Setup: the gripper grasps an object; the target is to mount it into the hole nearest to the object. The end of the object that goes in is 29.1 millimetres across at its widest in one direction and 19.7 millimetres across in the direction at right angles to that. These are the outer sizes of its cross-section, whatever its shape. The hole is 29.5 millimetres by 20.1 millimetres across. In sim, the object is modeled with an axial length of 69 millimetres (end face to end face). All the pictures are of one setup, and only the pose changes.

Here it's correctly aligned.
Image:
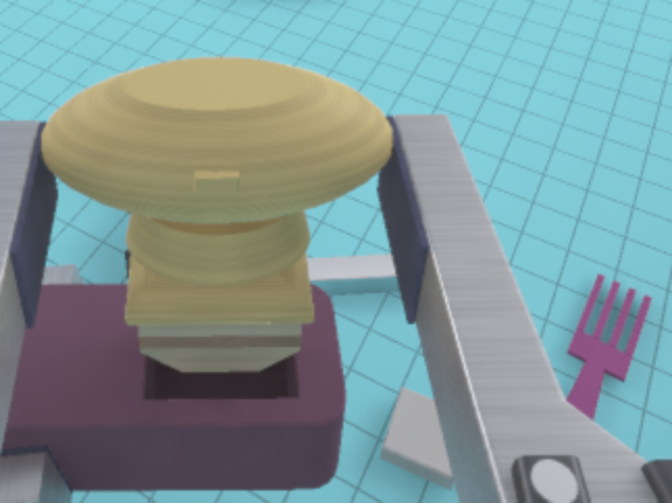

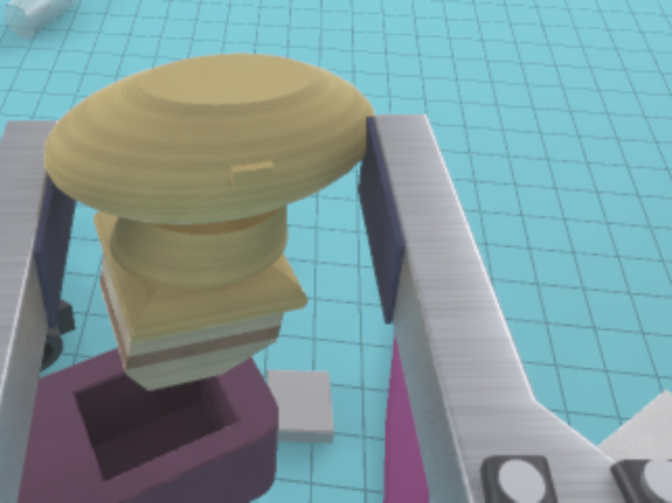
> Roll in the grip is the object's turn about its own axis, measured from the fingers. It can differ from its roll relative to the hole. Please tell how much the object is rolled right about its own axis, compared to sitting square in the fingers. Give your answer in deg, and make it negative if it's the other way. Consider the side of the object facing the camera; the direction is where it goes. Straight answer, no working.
19
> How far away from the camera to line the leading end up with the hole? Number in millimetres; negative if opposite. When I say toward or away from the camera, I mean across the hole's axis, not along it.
2.1
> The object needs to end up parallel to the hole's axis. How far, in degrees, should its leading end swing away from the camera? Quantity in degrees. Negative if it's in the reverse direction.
3
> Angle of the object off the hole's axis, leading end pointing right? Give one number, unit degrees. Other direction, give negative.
-9
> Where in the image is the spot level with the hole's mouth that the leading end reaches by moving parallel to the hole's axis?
(181, 413)

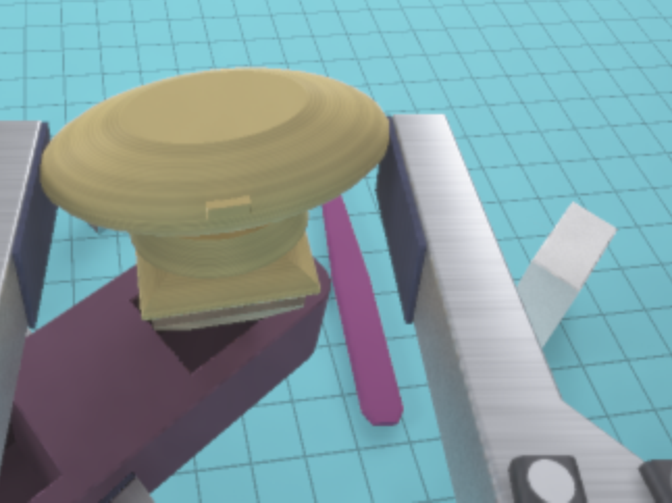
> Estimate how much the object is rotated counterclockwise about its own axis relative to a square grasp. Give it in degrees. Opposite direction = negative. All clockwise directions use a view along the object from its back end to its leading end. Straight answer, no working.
8
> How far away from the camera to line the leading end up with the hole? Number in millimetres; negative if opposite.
1.8
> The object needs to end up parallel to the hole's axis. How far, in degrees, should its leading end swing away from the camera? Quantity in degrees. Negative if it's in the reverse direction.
-8
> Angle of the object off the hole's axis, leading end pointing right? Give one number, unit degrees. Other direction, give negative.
4
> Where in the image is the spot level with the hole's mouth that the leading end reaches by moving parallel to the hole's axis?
(222, 304)

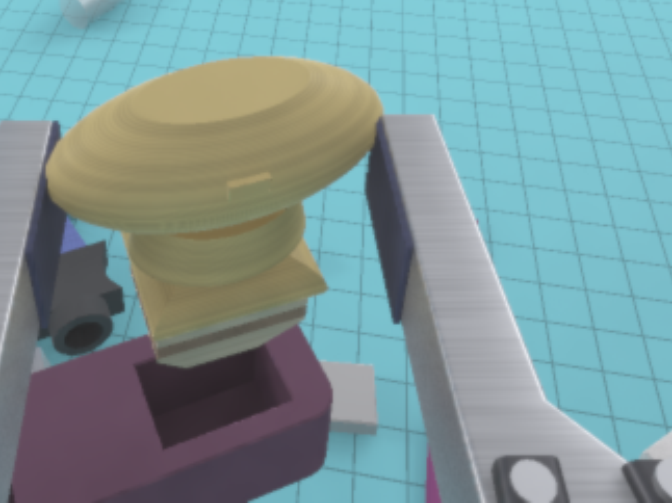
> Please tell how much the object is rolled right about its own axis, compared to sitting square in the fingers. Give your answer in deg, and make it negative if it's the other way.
18
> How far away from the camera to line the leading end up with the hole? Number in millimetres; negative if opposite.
1.9
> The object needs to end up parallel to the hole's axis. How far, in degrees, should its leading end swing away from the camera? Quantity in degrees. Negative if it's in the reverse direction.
-4
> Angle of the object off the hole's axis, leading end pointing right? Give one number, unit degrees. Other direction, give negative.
-2
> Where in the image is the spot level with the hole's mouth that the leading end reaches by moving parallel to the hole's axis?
(215, 390)

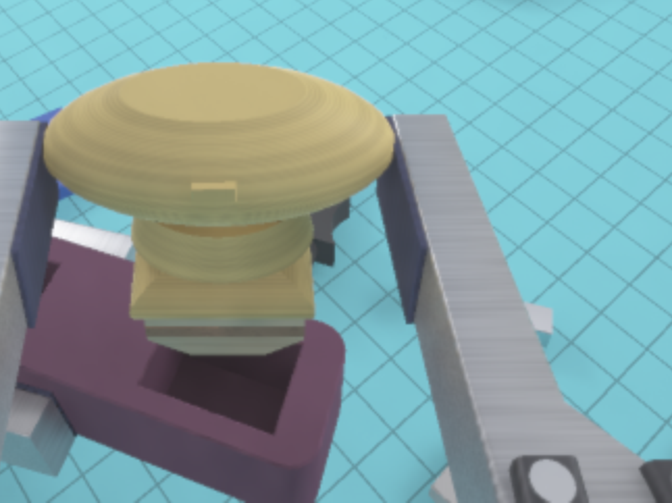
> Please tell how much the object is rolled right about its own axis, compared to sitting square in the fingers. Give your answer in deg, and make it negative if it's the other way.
-2
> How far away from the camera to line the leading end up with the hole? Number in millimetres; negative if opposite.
-0.9
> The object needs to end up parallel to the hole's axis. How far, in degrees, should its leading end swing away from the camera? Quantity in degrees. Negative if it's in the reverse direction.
0
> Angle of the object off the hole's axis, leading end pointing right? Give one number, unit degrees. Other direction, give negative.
0
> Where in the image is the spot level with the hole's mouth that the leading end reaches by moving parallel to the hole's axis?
(230, 359)

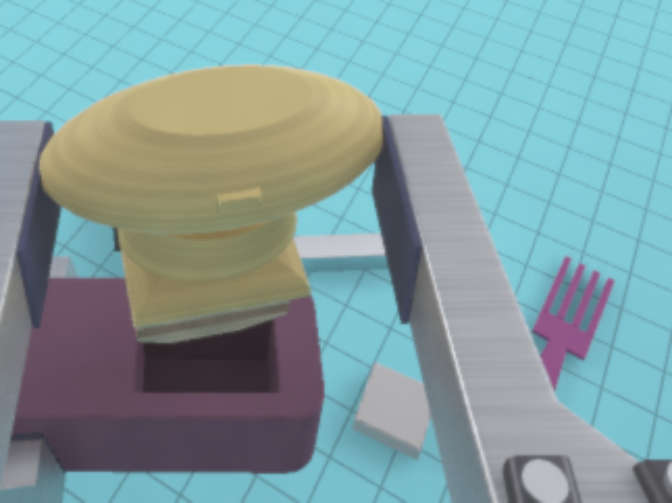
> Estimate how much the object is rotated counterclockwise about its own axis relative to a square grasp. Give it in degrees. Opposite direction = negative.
12
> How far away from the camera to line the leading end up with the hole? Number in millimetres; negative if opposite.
-1.8
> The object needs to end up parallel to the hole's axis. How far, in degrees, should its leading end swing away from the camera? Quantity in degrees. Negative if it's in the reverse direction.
-6
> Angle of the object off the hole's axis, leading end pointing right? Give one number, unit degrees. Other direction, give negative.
-3
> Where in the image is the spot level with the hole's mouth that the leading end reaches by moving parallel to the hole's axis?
(198, 338)

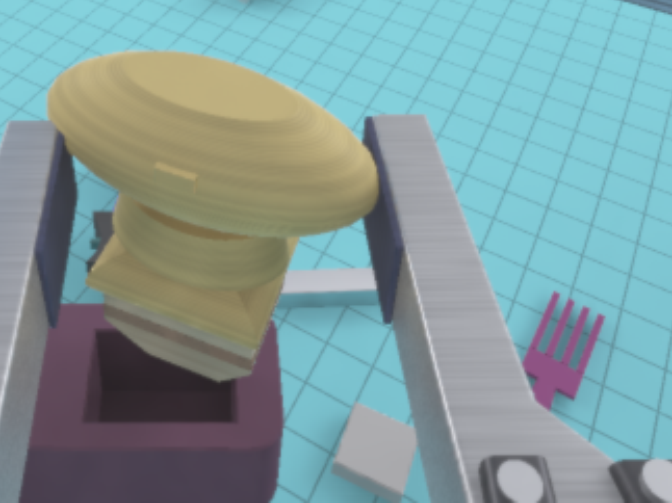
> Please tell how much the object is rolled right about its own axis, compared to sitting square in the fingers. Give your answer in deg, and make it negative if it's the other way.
-22
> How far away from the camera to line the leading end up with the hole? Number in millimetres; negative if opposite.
-1.9
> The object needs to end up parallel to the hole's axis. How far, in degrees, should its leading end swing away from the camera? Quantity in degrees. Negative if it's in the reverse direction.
-1
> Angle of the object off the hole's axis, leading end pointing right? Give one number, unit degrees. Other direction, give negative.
-2
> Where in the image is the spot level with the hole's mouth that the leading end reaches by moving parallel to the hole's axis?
(192, 364)

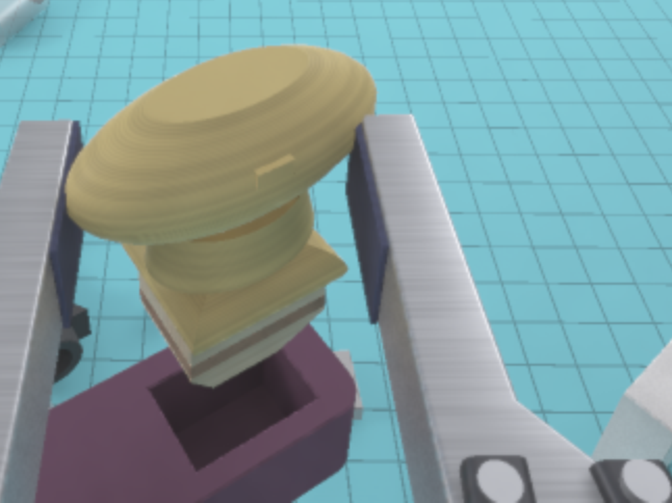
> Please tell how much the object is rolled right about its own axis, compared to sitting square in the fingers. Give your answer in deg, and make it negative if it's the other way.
31
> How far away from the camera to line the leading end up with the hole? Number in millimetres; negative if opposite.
0.0
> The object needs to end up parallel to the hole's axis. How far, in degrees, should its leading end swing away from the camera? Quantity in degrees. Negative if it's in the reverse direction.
0
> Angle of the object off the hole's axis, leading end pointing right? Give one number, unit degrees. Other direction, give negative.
0
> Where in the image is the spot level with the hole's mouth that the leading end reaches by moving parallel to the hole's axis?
(232, 392)
